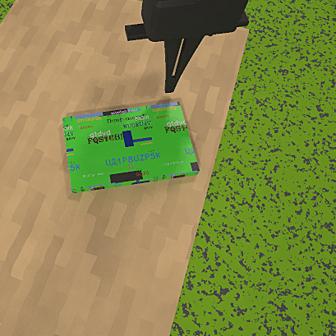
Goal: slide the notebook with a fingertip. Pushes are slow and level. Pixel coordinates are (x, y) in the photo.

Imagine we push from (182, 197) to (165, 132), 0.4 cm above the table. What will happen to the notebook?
It slides, and turns counterclockwise by about 30° (seen from above).
